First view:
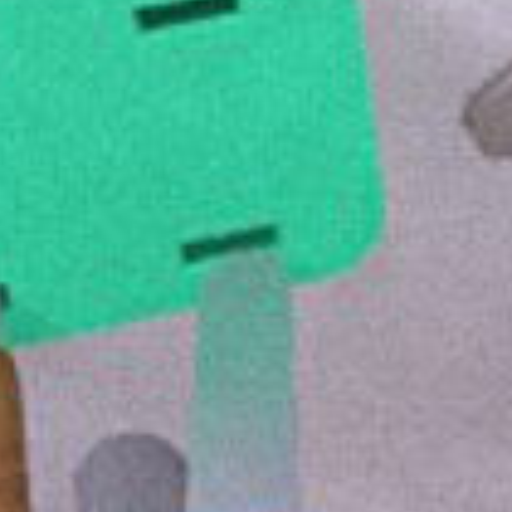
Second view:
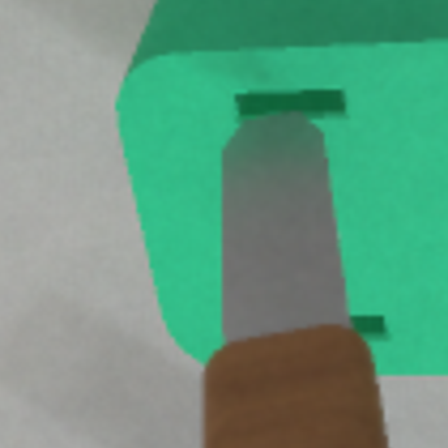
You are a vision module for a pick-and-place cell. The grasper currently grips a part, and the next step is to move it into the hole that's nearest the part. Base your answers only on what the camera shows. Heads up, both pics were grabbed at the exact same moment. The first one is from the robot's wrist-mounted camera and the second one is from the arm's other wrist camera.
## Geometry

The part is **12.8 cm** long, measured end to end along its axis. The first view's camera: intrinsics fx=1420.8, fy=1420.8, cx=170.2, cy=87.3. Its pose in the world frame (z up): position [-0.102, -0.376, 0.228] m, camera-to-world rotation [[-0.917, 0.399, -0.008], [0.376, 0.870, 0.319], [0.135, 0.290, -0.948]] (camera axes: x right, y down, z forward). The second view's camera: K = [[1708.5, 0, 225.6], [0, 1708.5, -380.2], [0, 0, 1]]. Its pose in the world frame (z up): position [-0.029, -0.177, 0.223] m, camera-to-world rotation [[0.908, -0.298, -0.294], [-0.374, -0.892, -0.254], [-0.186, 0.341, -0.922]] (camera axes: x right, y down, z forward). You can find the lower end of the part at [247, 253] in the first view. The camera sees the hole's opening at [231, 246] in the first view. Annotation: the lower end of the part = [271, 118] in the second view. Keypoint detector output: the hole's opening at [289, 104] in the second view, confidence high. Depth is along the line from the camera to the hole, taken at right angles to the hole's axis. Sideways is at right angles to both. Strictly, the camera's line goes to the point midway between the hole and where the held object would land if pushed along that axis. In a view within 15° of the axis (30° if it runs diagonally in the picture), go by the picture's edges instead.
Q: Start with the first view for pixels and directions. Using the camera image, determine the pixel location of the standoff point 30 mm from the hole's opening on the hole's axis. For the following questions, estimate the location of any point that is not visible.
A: [274, 343]

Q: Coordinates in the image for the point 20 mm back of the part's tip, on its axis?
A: [245, 344]

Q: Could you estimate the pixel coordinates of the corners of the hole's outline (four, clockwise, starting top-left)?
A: [181, 246], [276, 225], [280, 246], [185, 267]

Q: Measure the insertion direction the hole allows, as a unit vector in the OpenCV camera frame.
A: [-0.13, -0.29, 0.95]

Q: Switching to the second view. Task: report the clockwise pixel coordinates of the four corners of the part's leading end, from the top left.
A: [242, 120], [298, 110], [299, 117], [244, 127]

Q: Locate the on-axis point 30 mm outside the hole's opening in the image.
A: [247, 269]

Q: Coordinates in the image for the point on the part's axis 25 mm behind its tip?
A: [278, 218]

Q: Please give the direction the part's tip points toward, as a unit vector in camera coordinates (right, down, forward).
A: [-0.01, -0.15, 0.99]

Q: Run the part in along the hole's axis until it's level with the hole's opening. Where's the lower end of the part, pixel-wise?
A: [275, 104]

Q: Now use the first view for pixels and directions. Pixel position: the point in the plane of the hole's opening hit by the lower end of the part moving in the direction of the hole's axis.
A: [243, 244]

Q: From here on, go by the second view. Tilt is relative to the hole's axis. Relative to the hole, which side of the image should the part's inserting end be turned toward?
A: Right

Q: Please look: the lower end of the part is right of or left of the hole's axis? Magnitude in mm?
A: 1.7 mm left

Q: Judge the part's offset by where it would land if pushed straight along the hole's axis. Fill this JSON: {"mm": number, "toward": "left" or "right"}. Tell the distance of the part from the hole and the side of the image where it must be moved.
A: {"mm": 1.7, "toward": "right"}

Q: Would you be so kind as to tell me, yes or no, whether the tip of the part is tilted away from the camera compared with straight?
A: Yes

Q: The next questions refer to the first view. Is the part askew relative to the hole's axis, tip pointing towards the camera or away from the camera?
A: towards

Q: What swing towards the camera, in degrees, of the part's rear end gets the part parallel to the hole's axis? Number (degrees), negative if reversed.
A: 7

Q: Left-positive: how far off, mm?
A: -1.7 mm
